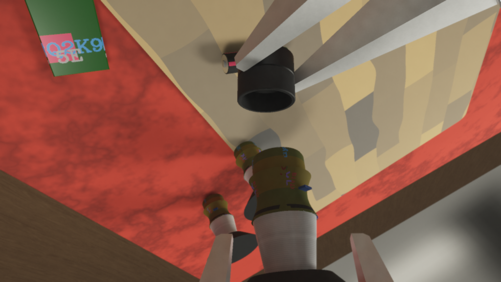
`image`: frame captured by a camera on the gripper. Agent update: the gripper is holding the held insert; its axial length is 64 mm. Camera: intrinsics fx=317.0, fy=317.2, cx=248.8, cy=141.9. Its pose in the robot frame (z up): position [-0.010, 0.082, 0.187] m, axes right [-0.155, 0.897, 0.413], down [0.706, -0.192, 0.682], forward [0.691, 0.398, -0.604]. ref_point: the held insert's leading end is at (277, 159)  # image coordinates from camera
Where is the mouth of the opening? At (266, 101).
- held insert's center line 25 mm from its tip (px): (283, 210)
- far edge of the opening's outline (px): (266, 111)
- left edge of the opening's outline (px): (240, 102)
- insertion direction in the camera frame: [0.00, -0.95, 0.30]
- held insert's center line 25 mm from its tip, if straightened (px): (278, 213)
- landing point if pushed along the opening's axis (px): (276, 103)
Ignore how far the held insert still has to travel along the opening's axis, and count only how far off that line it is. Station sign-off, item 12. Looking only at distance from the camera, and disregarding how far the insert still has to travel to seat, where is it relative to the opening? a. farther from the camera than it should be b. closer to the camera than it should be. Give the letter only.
a
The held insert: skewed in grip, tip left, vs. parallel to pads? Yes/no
yes
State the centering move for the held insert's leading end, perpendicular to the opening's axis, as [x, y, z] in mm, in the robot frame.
[-1.5, -5.4, -1.1]
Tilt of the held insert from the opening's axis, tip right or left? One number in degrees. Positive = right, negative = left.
-5
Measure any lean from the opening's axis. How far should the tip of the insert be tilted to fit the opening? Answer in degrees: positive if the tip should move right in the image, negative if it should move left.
+5°
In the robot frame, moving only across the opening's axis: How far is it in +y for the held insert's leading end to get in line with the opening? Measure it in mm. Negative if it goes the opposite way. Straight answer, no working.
-5.4
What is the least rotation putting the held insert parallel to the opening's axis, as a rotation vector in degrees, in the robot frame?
[1, 13, 4]
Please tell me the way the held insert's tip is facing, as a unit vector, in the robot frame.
[-0.25, 0.31, -0.92]
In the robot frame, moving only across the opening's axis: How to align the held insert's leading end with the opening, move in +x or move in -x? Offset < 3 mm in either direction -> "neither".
neither
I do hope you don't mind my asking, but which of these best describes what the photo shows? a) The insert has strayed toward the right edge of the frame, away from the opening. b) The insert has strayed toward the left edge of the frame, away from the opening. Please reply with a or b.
a
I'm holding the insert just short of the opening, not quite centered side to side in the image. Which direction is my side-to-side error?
Rightward.
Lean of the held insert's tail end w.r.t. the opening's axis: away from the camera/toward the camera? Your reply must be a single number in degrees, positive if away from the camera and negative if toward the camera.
-13
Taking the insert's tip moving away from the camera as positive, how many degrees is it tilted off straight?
13°
